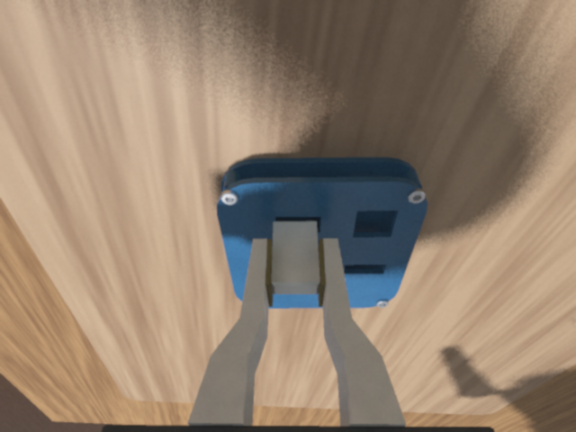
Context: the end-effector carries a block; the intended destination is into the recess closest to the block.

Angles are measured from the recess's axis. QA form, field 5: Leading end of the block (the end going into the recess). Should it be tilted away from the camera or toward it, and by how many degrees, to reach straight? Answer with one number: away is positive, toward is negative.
6°
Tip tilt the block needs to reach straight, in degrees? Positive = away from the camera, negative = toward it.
+6°
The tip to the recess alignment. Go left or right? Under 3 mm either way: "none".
none
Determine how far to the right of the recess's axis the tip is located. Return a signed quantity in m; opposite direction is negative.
-0.001
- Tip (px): (294, 226)
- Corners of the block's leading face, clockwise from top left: (275, 221), (313, 221), (313, 230), (276, 230)
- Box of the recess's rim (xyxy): [275, 216, 321, 233]
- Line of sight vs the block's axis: 54°
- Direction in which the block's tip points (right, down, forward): [0.00, -0.79, 0.62]
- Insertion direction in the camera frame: [0.01, -0.72, 0.69]
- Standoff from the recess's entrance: 0.000 m
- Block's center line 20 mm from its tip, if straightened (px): (295, 273)
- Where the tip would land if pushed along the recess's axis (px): (294, 225)
